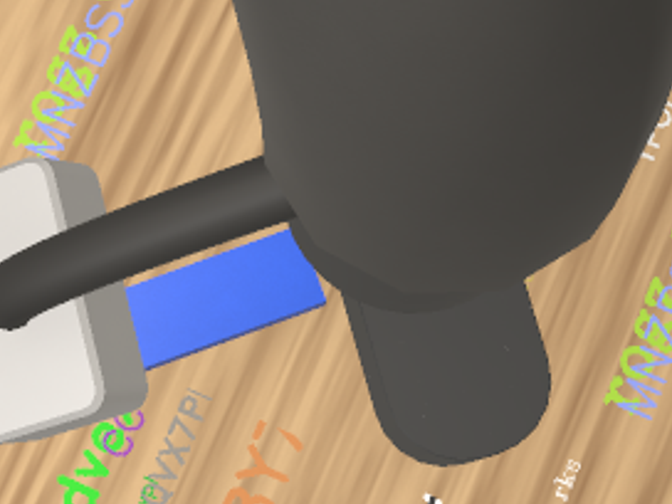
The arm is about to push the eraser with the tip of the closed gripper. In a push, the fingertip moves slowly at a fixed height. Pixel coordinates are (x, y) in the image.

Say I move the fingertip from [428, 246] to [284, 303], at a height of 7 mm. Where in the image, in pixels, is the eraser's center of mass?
[217, 300]

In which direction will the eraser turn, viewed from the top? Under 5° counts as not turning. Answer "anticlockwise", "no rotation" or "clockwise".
clockwise
